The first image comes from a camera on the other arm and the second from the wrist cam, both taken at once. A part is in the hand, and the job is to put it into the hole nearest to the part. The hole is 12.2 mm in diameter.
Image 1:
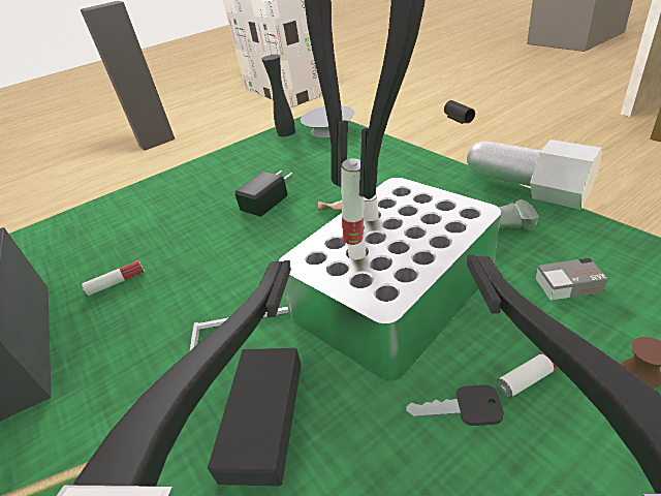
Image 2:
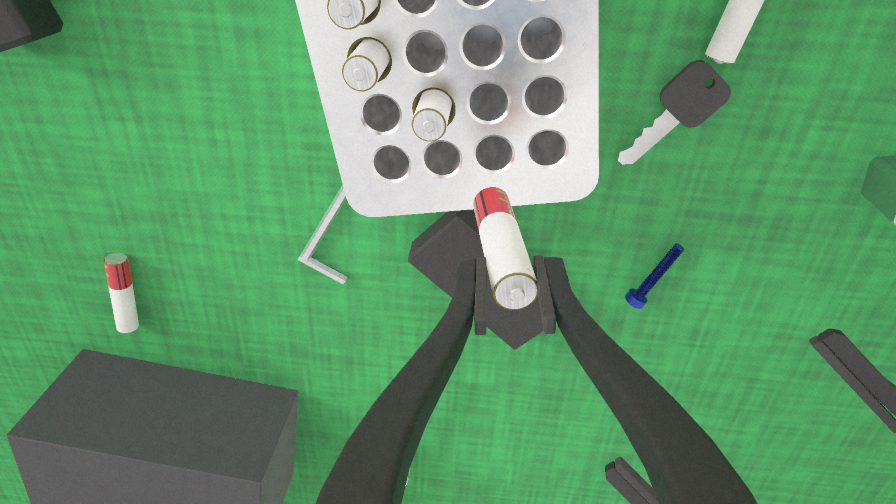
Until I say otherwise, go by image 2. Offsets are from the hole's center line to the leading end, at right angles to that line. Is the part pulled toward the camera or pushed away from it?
pushed
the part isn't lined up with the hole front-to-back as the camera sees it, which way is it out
back, away from the camera
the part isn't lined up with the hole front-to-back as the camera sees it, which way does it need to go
forward, toward the camera
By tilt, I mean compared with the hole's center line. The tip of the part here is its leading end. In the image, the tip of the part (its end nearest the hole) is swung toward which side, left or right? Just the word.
left
